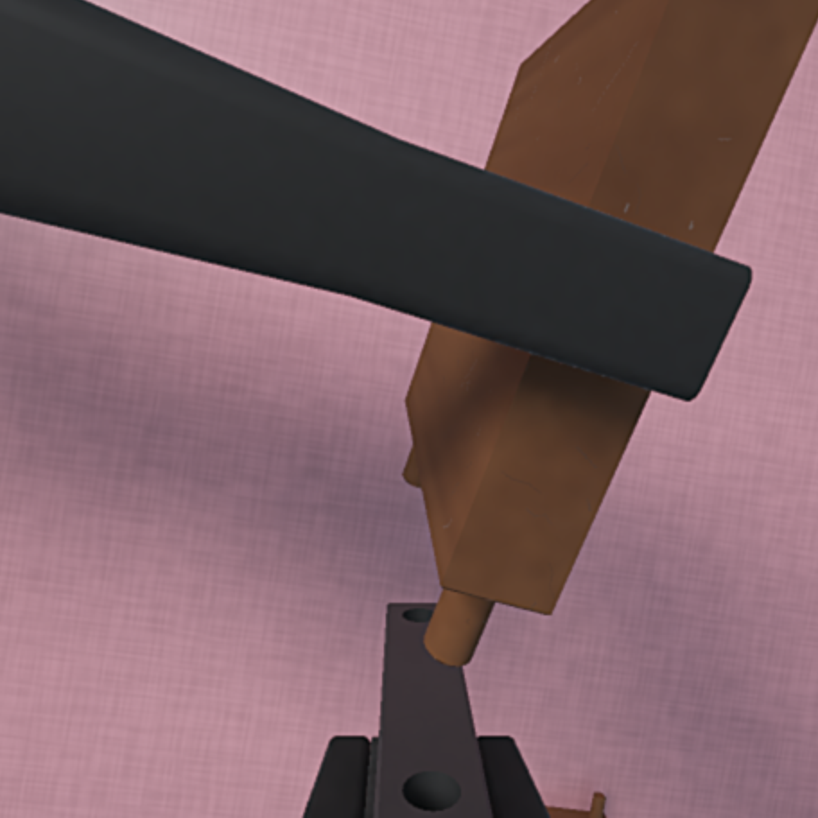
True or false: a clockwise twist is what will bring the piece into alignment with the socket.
True
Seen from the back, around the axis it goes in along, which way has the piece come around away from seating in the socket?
Counterclockwise
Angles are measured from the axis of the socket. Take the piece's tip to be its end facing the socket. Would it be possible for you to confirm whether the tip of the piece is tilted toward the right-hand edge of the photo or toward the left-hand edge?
It is tilted toward the left-hand edge.
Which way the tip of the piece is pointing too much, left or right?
It points too much to the left.
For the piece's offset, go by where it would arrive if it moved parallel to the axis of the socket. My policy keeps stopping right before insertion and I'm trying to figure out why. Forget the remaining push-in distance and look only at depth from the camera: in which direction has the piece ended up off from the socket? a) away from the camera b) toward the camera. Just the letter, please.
a
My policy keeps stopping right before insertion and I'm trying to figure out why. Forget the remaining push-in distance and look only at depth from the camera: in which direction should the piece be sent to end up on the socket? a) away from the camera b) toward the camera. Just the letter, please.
b
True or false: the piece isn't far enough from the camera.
False
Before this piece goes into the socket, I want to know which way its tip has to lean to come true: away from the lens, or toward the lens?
Toward the lens
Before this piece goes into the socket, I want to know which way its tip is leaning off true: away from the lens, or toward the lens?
Away from the lens
